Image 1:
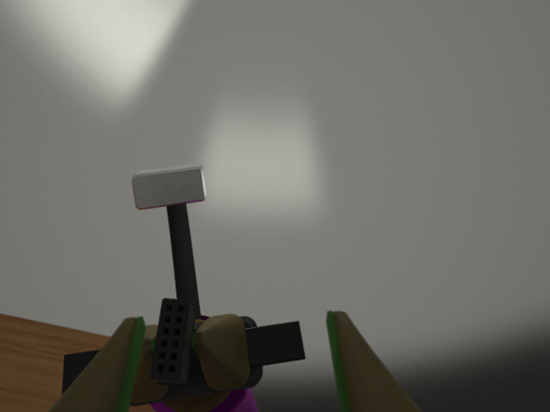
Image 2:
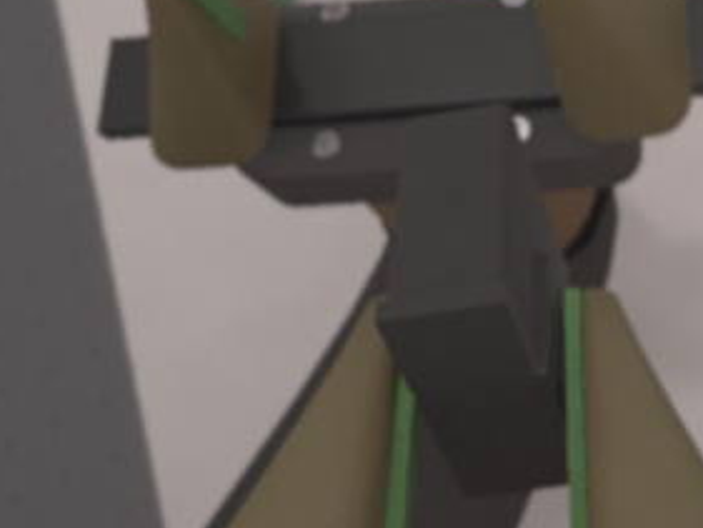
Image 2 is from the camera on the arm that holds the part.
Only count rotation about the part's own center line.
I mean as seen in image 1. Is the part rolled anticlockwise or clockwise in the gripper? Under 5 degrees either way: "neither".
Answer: clockwise
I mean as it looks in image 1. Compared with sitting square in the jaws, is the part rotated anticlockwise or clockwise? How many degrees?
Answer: clockwise, 11 degrees
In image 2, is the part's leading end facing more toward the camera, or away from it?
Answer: away
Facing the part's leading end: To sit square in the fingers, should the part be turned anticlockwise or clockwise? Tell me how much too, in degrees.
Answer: anticlockwise, 11 degrees
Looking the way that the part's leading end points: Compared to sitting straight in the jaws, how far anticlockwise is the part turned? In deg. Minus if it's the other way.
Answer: +11
